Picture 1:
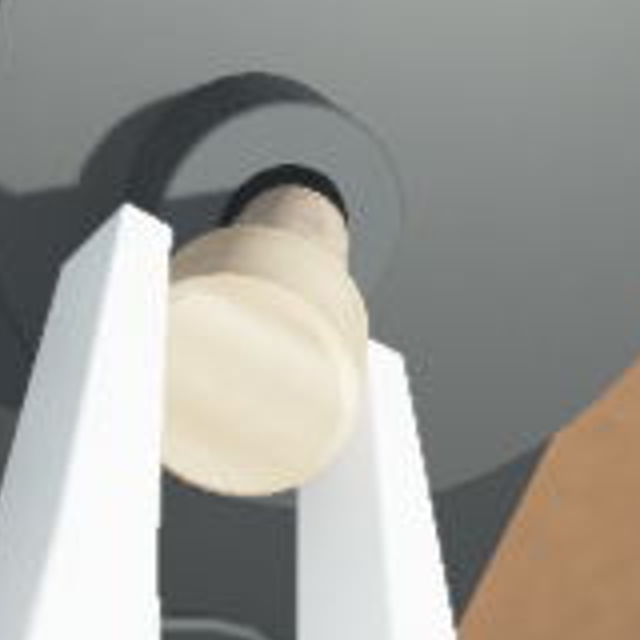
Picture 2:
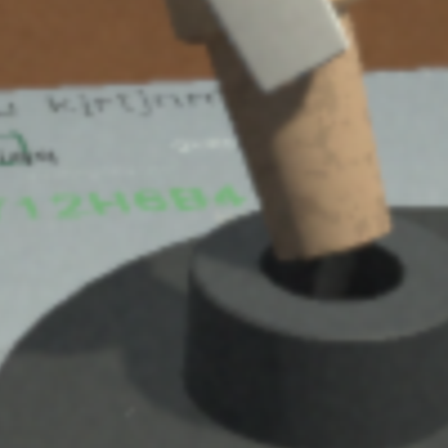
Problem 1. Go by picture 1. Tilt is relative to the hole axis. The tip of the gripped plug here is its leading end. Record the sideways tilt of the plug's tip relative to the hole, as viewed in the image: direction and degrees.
Right, 27°
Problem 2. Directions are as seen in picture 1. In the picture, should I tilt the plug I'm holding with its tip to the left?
Yes
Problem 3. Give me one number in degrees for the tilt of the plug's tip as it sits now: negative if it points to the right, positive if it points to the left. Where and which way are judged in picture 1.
-27°
